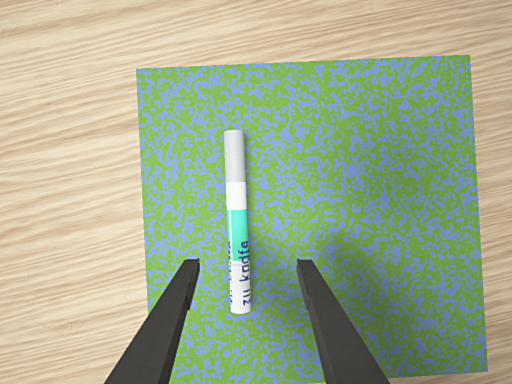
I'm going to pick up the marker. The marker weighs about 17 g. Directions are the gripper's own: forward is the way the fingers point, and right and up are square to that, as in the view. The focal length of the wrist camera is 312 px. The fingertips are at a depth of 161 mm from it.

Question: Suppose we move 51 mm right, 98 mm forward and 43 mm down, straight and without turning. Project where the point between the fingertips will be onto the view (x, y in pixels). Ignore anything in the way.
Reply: (307, 245)

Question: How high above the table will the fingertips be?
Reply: -14 mm

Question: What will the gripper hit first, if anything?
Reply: The table
